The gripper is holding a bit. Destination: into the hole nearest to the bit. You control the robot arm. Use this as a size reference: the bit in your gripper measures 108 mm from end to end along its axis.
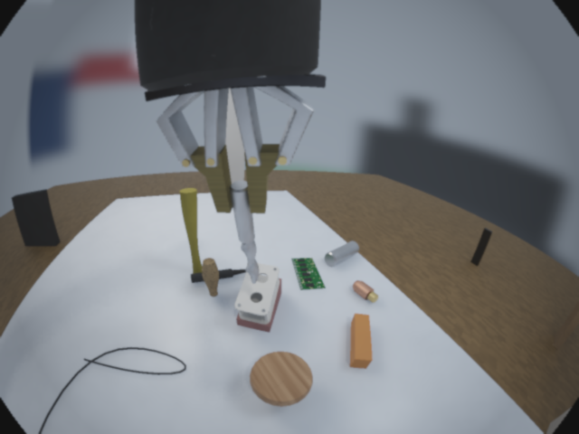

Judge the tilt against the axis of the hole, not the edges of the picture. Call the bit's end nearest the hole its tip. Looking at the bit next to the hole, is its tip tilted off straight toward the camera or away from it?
Its tip is tilted off away from the camera.

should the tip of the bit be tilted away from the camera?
no

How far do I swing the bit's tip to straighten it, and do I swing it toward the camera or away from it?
2°, toward the camera
